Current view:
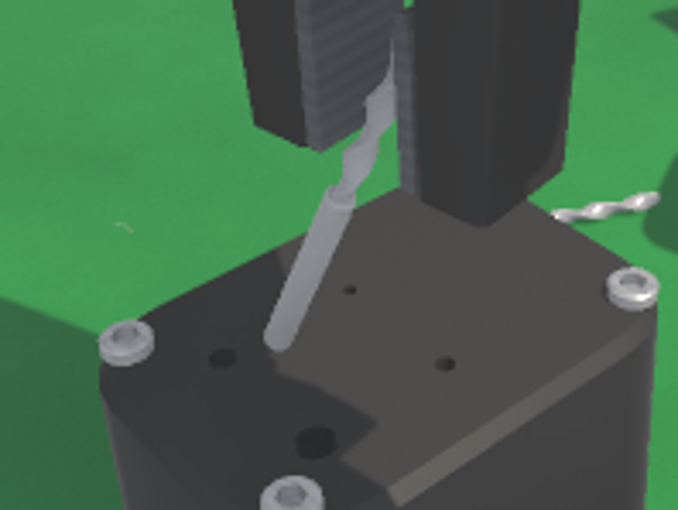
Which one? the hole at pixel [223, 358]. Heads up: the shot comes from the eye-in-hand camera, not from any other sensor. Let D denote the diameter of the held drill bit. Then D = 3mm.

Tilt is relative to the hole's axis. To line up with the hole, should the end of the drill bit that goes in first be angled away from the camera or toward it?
toward
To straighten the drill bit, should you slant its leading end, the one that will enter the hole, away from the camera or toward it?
toward
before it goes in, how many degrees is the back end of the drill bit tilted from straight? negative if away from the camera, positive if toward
+21.4°
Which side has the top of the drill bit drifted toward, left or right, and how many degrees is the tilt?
Right, 15.6°
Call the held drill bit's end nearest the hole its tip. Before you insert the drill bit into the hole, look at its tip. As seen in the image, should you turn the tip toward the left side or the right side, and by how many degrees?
The right side, 15.6 degrees
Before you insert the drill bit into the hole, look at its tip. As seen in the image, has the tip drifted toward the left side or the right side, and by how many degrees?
The left side, 15.6 degrees
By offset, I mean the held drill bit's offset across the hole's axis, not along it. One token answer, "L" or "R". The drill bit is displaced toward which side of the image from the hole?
R
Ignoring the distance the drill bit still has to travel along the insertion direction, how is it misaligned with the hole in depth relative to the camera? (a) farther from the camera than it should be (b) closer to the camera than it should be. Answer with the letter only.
b
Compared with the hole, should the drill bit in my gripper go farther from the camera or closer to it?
It should go farther from the camera.
